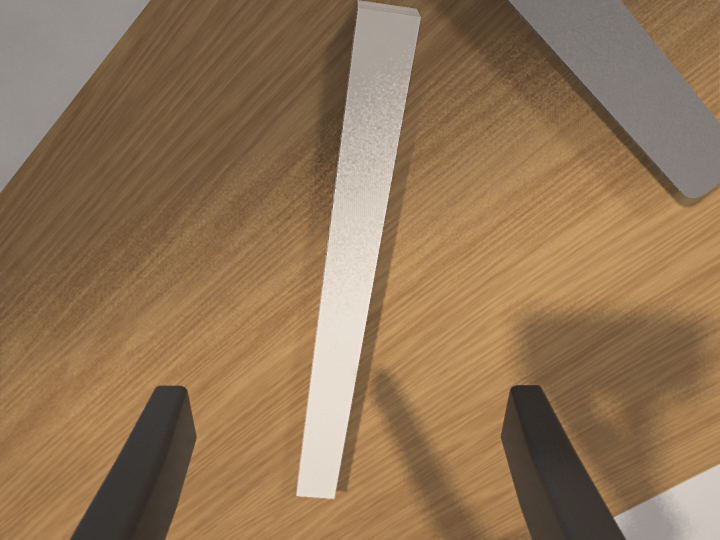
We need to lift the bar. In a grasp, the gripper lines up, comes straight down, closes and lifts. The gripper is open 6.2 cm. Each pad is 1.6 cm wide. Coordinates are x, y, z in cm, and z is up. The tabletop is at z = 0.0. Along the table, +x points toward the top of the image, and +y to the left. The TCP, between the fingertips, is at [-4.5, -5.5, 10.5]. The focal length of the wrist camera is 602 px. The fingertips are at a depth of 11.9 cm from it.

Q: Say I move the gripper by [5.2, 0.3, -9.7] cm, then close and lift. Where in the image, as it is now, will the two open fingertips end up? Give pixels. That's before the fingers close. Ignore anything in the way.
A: [228, 32] and [444, 33]

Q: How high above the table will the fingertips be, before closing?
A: 0.8 cm

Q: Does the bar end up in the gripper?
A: Yes

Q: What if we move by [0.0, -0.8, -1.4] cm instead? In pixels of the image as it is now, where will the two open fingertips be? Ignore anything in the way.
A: [245, 366] and [529, 366]

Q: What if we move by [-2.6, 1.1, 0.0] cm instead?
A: [159, 499] and [440, 498]

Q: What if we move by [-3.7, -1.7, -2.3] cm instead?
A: [299, 449] and [533, 448]
